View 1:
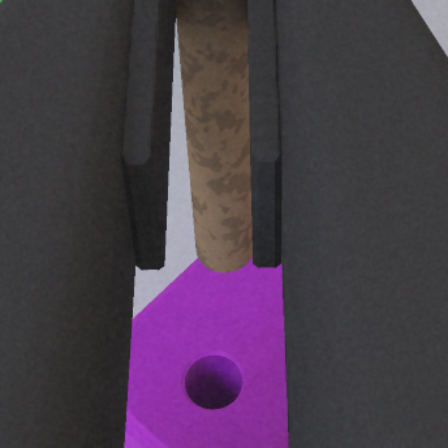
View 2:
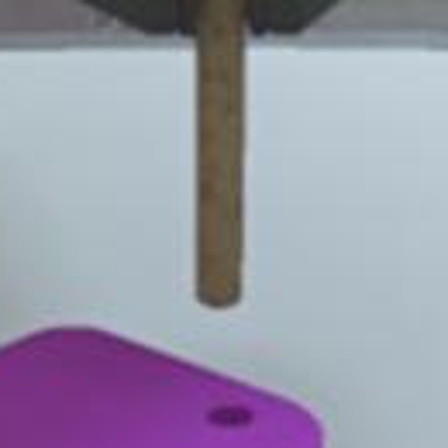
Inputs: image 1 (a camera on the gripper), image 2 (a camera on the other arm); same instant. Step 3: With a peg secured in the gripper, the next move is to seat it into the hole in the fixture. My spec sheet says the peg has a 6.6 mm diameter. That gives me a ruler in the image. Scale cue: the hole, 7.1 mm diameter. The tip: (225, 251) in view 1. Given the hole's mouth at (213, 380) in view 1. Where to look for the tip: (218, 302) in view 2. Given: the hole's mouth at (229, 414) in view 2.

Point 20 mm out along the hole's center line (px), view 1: (206, 291)
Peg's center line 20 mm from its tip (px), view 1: (219, 139)
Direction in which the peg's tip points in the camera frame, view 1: [0.03, 0.73, 0.69]
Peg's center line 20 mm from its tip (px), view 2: (220, 162)
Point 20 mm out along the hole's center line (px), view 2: (231, 287)
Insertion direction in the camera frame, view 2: [0.00, 0.88, 0.47]
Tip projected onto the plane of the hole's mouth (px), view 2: (217, 431)
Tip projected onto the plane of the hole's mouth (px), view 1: (230, 341)
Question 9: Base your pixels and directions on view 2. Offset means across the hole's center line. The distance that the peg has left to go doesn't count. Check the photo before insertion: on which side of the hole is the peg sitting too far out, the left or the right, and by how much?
The left, 1.7 mm
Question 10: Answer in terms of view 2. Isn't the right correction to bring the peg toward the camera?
No
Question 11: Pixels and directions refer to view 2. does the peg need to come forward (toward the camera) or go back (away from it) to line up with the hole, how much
back, 5.2 mm
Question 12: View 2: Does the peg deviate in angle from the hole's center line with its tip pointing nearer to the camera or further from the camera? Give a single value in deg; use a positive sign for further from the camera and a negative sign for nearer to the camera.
0.0
